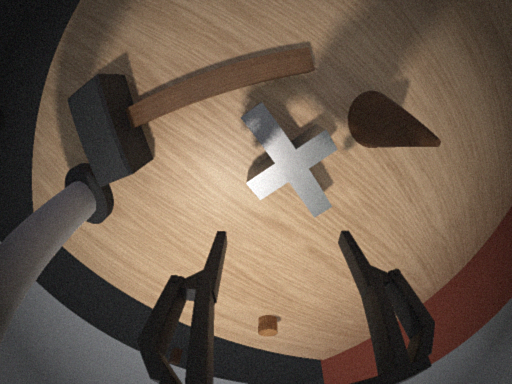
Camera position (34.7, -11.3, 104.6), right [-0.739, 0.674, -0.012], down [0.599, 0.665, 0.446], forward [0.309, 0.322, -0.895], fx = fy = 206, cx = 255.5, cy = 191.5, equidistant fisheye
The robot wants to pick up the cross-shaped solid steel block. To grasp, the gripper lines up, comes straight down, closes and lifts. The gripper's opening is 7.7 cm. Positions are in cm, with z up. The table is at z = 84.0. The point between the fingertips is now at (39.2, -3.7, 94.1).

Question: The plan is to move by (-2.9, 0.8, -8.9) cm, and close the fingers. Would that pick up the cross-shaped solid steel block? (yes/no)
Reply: no
